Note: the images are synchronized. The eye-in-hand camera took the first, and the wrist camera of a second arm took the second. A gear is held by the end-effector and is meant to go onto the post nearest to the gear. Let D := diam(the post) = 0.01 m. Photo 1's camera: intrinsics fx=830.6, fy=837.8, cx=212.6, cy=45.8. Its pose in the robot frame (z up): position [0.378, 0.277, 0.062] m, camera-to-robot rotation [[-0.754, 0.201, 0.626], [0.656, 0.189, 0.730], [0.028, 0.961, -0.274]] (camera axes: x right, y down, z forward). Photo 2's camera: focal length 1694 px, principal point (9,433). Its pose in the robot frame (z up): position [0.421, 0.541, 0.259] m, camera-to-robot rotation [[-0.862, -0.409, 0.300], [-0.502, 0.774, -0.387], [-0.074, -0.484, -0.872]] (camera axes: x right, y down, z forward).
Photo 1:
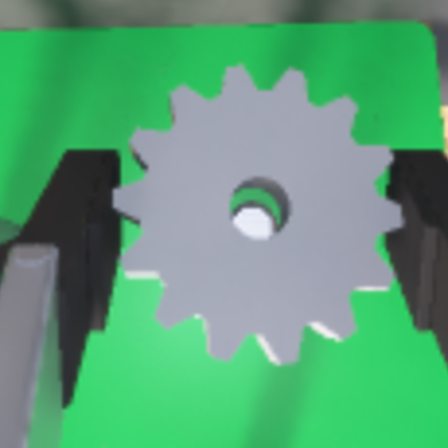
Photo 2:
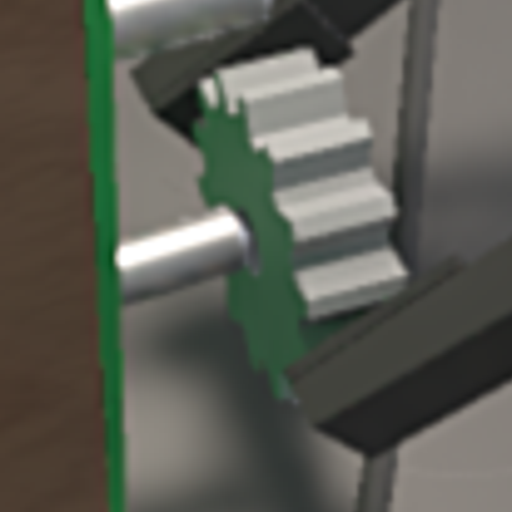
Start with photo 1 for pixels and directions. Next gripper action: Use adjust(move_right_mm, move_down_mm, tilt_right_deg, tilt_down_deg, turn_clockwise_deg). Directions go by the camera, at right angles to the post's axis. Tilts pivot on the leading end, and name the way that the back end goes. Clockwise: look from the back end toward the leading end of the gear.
adjust(0.1, 2.0, -3, 1, 0)

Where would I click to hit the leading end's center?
(252,215)

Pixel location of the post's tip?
(252,227)

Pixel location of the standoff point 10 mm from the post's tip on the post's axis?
(255,223)

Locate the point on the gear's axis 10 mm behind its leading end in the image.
(257,210)

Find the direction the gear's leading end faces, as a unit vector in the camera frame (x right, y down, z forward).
[-0.05, 0.30, 0.95]

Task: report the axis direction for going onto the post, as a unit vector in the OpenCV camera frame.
[-0.01, 0.27, 0.96]

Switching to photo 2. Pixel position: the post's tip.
(239,236)

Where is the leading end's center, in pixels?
(248,241)

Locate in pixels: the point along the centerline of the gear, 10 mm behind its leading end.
(311,224)

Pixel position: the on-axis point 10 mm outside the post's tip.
(302,216)

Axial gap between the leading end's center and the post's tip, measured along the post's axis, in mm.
1.4 mm

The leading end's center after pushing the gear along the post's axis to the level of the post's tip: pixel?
(239,243)

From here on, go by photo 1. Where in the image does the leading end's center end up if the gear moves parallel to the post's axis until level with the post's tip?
(251,216)

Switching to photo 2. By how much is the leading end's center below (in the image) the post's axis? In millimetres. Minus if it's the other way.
+1.0
